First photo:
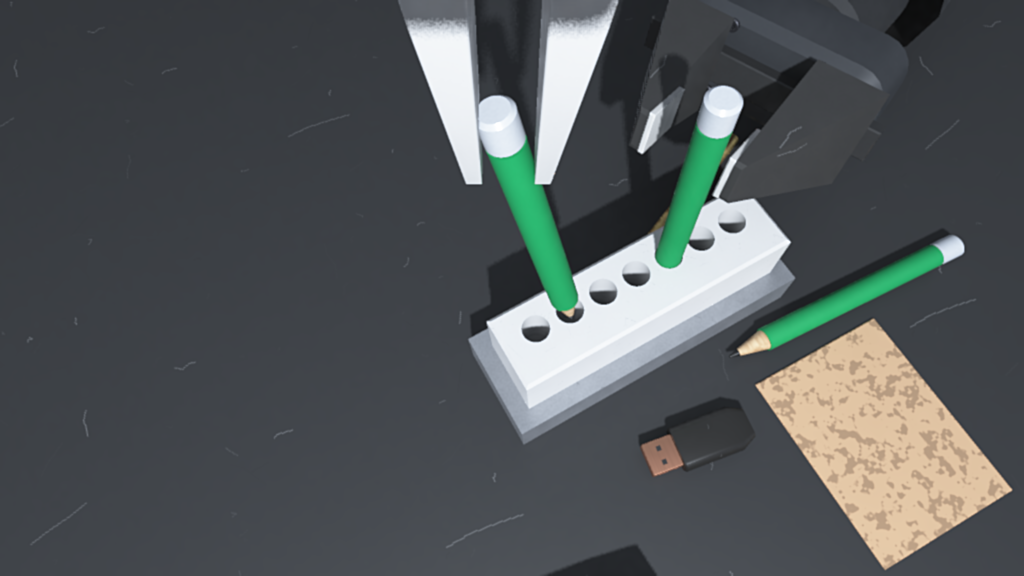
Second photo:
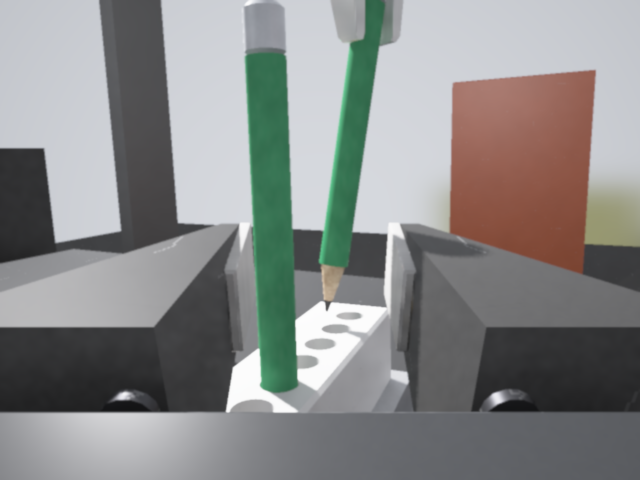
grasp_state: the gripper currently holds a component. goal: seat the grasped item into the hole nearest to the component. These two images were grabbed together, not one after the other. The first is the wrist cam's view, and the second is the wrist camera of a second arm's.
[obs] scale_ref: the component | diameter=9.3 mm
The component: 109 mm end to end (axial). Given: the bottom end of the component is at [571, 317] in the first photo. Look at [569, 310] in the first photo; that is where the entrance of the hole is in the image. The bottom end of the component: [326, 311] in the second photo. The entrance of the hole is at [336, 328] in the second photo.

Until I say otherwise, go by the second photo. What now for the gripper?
Swing the component's rear end 9° to the left and 4° nearer to the camera, pivoting on its bottom. Move the component 3.0 mm to the right and 3.2 mm nearer to the camera. Then guide it straight in.
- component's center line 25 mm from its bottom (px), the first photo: [559, 285]
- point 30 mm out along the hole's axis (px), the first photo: [572, 274]
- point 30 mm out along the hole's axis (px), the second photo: [334, 237]
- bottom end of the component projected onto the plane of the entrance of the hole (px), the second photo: [327, 325]
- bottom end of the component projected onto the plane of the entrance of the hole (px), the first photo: [571, 322]
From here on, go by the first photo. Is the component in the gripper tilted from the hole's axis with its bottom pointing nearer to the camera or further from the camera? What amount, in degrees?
2° nearer
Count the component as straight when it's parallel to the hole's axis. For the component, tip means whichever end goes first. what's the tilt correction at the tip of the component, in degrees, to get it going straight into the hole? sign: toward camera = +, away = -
-2°
